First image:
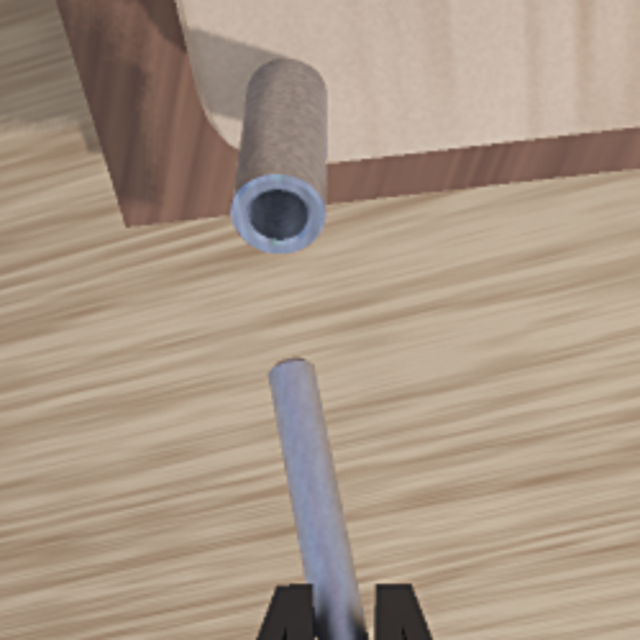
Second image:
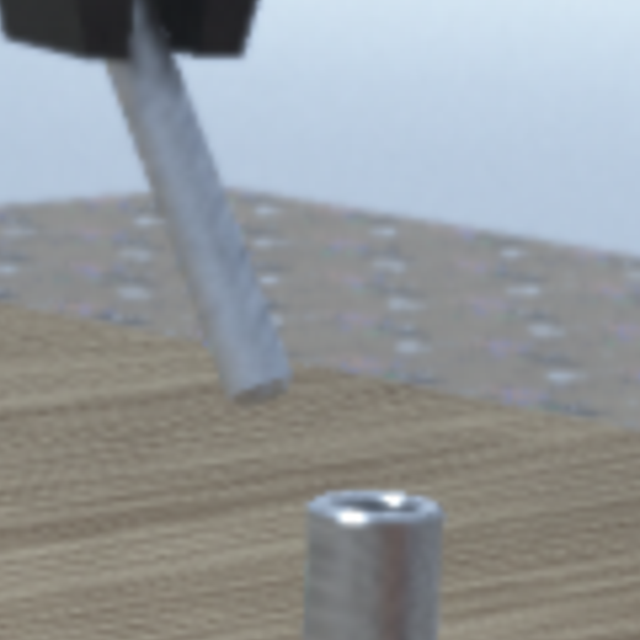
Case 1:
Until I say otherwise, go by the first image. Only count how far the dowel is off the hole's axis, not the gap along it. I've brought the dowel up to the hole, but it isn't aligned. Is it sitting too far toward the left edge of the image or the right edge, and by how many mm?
The right edge, 2.1 mm

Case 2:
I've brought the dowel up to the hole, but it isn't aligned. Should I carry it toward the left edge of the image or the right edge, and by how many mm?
The left edge, 2.1 mm

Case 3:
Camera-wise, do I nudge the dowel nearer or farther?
nearer

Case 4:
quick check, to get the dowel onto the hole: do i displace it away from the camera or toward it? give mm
toward the camera, 15.1 mm

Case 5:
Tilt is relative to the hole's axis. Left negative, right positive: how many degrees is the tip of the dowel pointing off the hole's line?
-13°

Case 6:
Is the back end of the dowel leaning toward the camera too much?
No

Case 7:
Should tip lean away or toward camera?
away

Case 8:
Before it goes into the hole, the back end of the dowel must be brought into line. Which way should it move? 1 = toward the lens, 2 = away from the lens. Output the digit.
1
